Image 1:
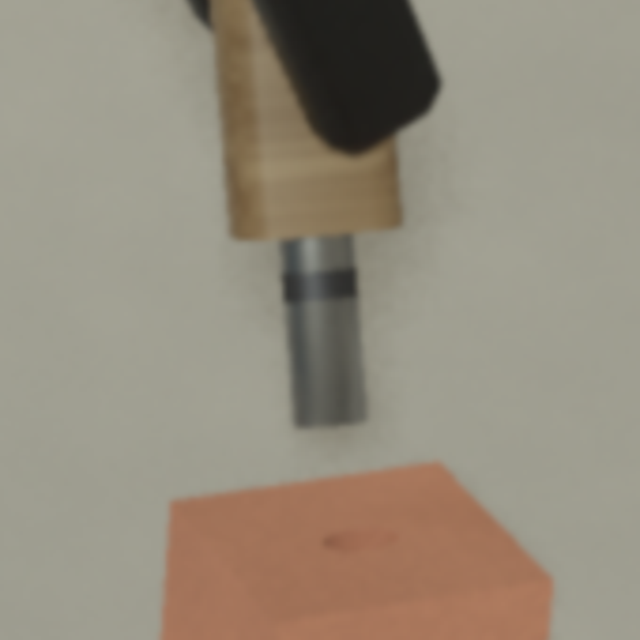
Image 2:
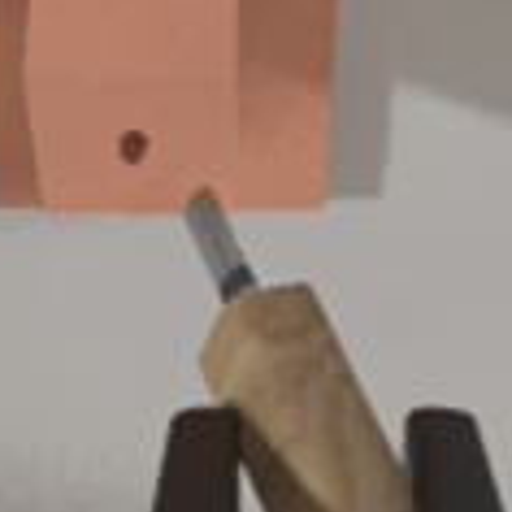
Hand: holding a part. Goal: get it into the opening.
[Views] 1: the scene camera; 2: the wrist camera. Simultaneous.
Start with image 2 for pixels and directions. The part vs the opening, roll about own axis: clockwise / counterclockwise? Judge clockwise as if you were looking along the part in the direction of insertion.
clockwise
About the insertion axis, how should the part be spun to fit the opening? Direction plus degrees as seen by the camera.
CCW 17.1°
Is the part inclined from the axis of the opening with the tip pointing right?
no
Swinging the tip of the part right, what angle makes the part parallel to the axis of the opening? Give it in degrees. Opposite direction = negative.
22.3
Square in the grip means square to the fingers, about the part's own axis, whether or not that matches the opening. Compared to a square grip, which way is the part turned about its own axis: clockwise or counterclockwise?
clockwise
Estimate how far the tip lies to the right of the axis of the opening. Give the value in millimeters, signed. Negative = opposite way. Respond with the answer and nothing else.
5.2
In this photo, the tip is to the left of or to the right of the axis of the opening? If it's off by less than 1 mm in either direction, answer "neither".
right
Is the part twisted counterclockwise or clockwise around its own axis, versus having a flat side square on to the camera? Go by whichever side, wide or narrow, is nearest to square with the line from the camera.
clockwise
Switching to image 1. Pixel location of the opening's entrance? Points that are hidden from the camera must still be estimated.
(360, 539)
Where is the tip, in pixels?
(330, 424)
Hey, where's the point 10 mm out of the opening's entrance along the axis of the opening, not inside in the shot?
(372, 394)
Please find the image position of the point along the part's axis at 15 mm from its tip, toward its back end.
(311, 182)
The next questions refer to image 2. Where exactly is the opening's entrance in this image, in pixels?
(134, 148)
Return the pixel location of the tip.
(197, 203)
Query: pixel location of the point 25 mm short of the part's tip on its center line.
(322, 471)
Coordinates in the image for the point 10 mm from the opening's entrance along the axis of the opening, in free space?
(129, 253)
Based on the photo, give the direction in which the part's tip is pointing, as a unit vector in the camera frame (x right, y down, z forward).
[-0.39, -0.79, 0.47]
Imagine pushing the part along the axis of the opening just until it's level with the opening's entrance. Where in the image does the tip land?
(199, 149)
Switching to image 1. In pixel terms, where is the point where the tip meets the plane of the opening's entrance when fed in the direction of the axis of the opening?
(324, 501)
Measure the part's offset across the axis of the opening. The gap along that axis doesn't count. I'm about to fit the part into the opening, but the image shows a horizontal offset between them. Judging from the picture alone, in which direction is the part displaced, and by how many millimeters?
Left, 2.4 mm.
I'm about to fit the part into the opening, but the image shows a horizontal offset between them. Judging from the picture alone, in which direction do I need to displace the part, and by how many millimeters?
Right, 2.4 mm.
